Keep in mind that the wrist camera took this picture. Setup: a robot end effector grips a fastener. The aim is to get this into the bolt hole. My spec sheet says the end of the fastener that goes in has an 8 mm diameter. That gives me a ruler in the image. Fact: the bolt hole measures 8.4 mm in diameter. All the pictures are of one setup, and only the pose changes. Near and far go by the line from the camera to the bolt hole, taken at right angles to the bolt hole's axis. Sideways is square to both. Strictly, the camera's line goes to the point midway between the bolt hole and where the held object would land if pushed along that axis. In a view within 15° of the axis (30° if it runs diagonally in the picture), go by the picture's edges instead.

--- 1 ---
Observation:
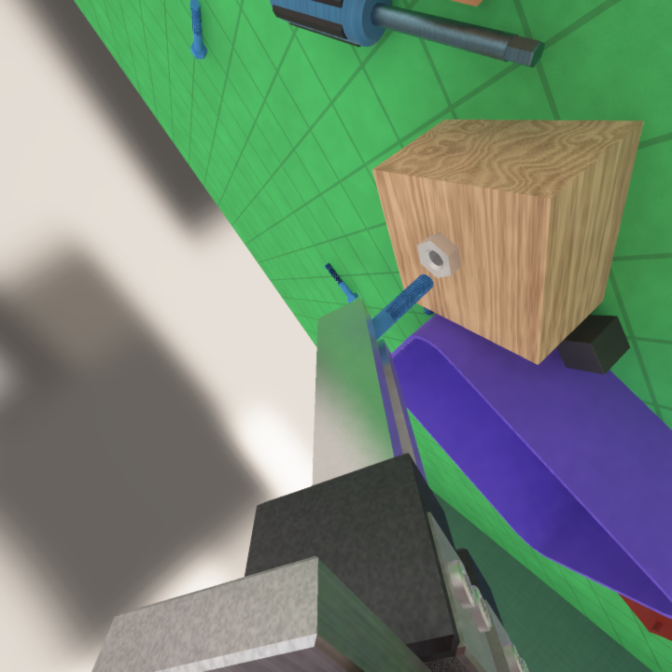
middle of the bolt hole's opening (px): (433, 260)
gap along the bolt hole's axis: 10.0 mm

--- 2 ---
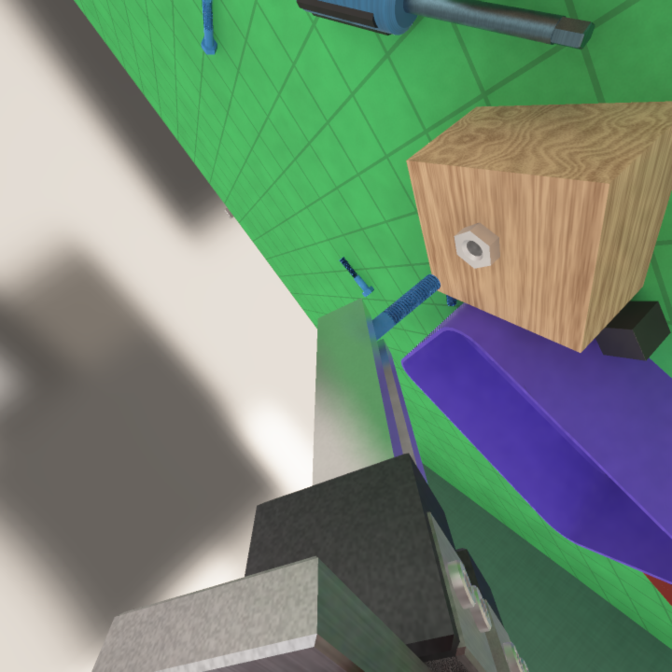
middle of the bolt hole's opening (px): (472, 250)
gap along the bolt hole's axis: 25.3 mm

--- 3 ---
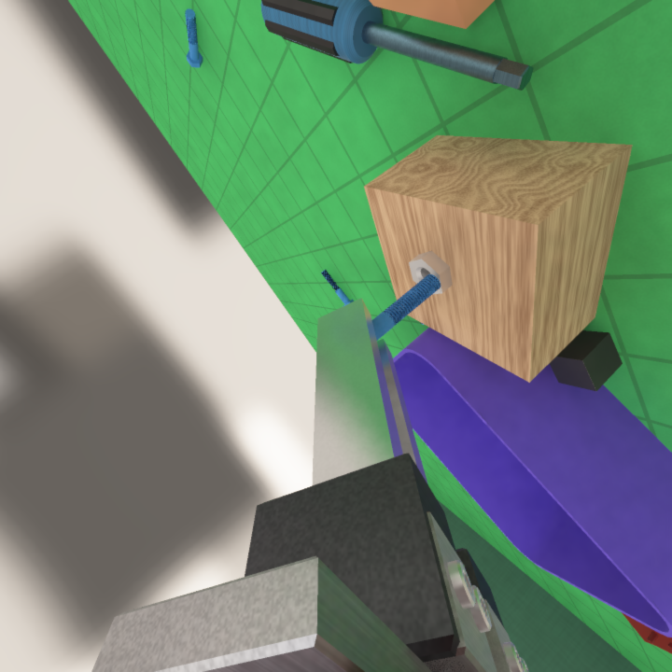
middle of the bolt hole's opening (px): (425, 277)
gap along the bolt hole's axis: 2.6 mm

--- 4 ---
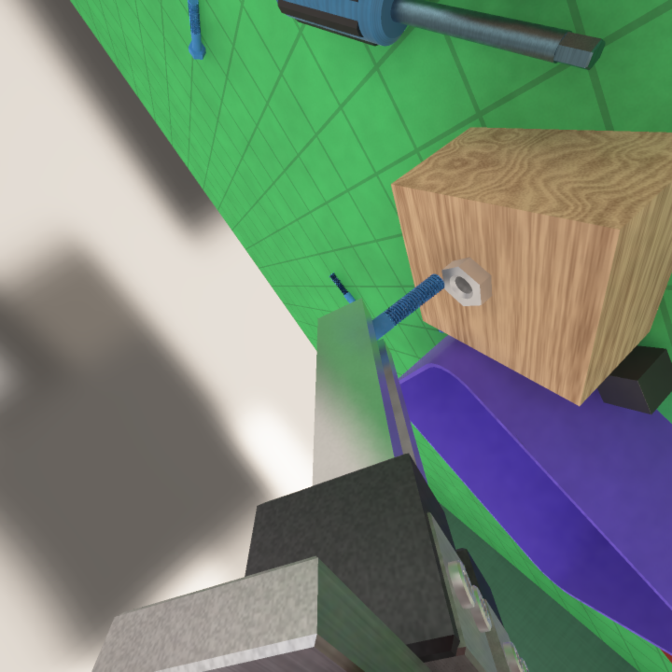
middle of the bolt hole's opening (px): (461, 287)
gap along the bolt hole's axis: 1.9 mm

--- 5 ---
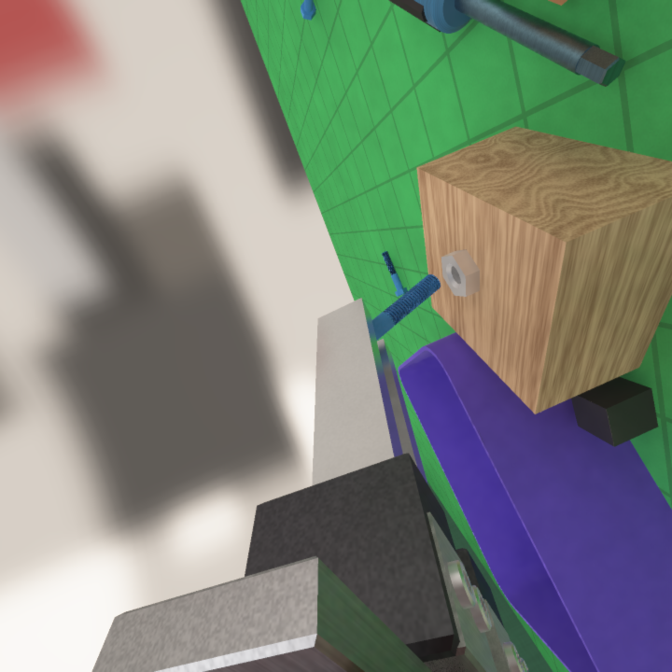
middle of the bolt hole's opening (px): (453, 276)
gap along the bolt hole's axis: 8.2 mm

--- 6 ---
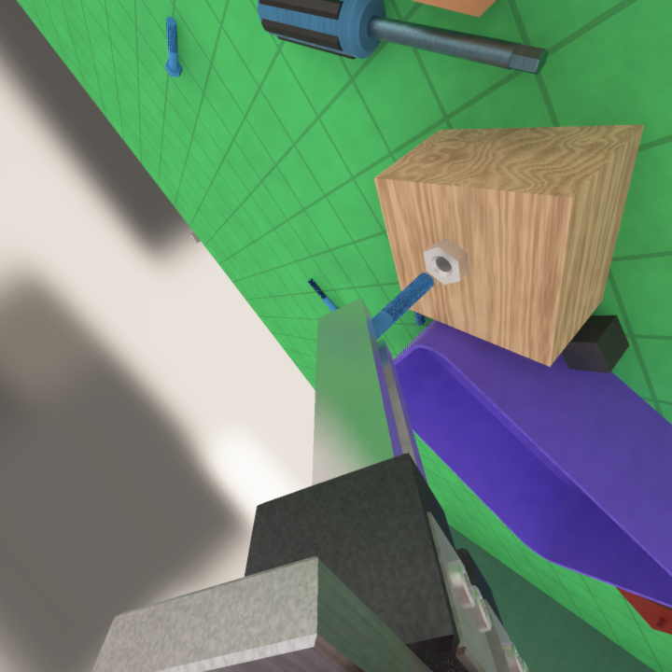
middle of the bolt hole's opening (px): (441, 266)
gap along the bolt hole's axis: 10.1 mm

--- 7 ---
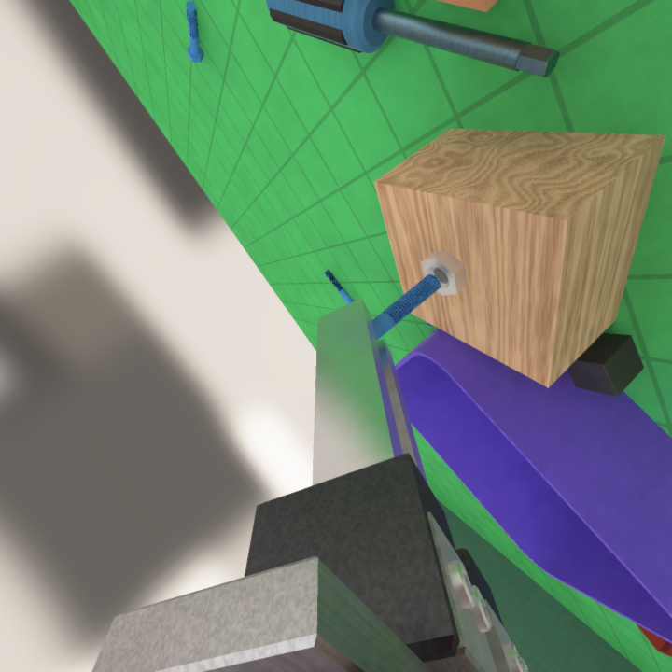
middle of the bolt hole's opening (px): (438, 277)
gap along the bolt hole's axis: 2.8 mm
